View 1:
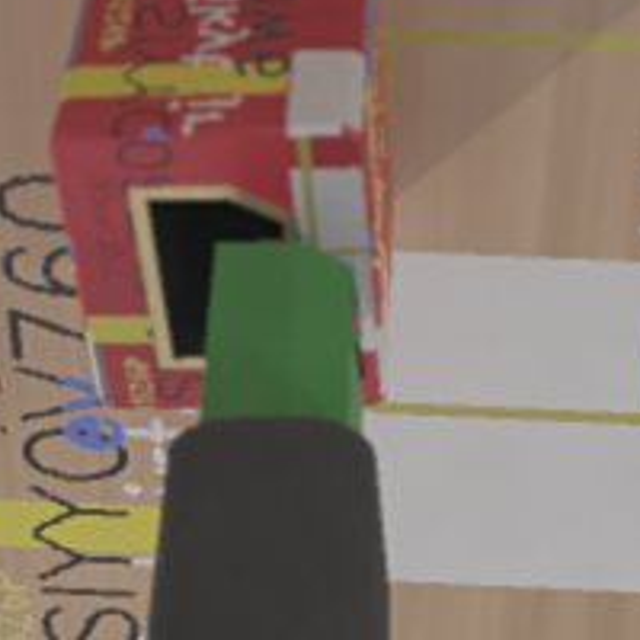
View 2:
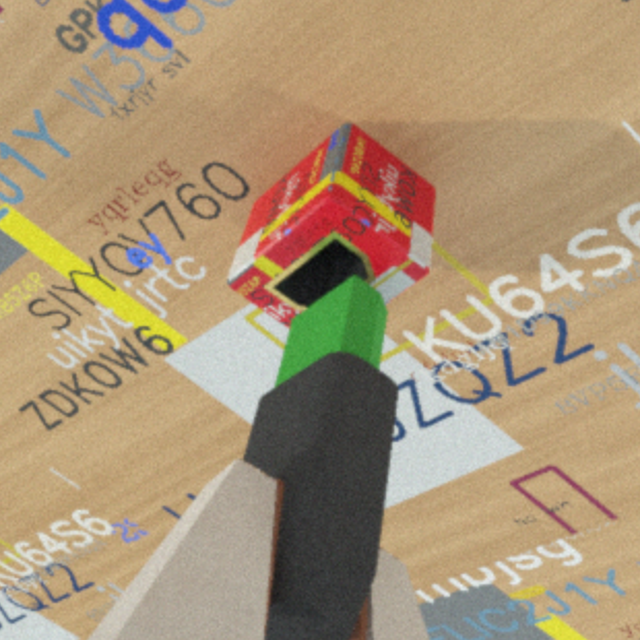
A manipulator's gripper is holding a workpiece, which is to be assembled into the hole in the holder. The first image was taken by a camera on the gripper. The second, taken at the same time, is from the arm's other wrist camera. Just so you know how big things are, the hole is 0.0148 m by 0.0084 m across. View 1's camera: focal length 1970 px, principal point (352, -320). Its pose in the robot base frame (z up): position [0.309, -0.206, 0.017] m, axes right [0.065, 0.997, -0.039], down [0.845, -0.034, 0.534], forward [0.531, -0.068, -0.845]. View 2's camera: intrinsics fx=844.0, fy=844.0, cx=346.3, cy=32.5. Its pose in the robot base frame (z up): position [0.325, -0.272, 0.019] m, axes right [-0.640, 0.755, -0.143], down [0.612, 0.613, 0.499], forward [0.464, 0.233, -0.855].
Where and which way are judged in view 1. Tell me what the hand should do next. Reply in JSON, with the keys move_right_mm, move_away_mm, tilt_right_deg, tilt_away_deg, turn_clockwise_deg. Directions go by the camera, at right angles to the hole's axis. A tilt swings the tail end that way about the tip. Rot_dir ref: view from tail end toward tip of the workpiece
{"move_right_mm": -4.5, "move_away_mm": 0.4, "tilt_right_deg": -1, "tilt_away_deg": -2, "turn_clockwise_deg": 0}
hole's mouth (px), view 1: (224, 280)
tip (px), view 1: (294, 316)
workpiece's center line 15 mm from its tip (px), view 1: (280, 542)
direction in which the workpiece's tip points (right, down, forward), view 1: [0.03, -0.57, 0.82]
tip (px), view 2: (344, 310)
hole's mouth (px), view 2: (324, 278)
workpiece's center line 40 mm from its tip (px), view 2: (281, 618)
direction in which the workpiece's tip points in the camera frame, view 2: [0.16, -0.53, 0.83]
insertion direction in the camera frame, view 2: [0.14, -0.50, 0.85]
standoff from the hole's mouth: 0.27 cm
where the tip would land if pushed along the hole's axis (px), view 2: (346, 296)
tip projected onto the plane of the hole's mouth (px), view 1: (297, 282)
